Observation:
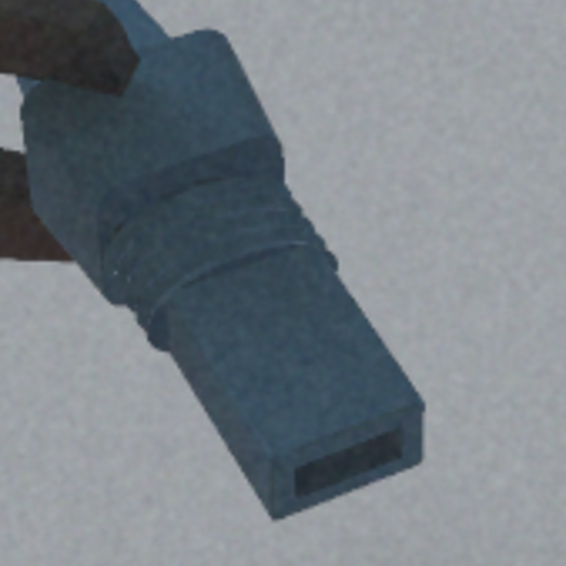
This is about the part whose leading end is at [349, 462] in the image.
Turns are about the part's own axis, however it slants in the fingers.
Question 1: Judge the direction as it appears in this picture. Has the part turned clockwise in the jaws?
yes
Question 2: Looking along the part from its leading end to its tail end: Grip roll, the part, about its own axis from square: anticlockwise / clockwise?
clockwise
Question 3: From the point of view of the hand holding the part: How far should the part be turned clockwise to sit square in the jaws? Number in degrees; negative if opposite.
15
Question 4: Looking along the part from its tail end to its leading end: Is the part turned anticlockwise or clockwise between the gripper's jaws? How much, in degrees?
15° anticlockwise
